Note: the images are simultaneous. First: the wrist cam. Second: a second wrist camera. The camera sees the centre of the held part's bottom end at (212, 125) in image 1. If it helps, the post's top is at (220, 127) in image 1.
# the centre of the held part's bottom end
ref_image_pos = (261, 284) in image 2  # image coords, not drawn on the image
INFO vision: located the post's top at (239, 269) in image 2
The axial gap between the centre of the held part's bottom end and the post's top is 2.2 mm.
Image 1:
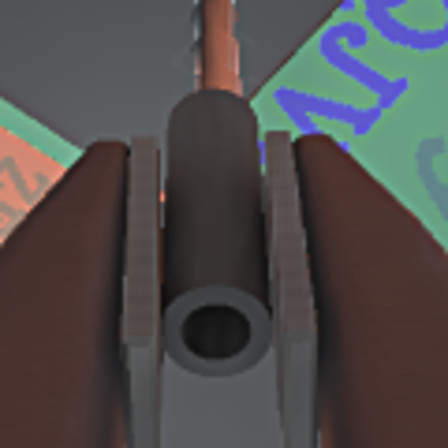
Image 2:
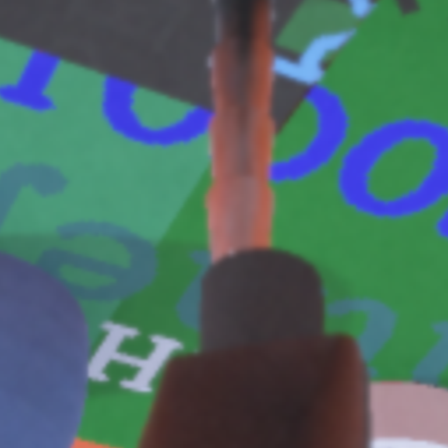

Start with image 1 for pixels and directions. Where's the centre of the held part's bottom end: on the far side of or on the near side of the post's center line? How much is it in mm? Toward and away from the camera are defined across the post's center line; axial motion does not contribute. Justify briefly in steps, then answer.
Image 1: leading end at (212, 125), post at (220, 127)
Image 2: leading end at (261, 284), post at (239, 269)
Let g be the gap along the axis, d the offset away from image 1's camera, and s the offset to the right in image 1
s ≈ -0.7 mm
In image 1 it looks -0.2 mm out along the axis: 0.58 g + 0.81 d = -0.2
In image 2 it looks 1.5 mm across the axis (right is positive): -0.96 d + 0.28 s = 1.5
Solving: g = 2.1 mm, d = -1.8 mm
Final answer: near side, 1.8 mm

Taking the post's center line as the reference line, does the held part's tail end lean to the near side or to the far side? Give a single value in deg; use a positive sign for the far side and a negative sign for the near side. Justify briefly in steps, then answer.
If it were straight, the held part would be seen about 36° from end-on
It's seen about 35° from end-on
Its tail end leans 36 - 35 = 1° to the near side, so its leading end points to the far side
Final answer: -1

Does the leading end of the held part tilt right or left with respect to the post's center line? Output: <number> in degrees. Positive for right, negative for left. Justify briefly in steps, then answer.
Leading end at (212, 125)
20 mm back along its center line: (215, 278)
If it were straight, that would be at (220, 282)
The difference has a component of 4.6 px left
At about 12.93 px/mm, that's 4.6 / 12.93 = 0.4 mm
Its tail end leans asin(0.4 / 20) = 1° that way, so its leading end points right
Final answer: +1

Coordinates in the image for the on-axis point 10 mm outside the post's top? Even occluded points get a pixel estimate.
(224, 197)

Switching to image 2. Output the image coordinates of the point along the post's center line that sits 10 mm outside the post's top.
(237, 387)

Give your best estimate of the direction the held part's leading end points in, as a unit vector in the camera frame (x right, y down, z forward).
[-0.01, -0.83, 0.56]

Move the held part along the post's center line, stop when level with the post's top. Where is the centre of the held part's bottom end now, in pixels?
(262, 259)

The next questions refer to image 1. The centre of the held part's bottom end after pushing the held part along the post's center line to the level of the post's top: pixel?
(212, 111)

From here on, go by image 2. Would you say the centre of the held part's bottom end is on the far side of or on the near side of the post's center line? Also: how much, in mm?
near side, 1.1 mm

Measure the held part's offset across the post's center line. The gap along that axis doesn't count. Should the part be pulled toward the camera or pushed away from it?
pushed
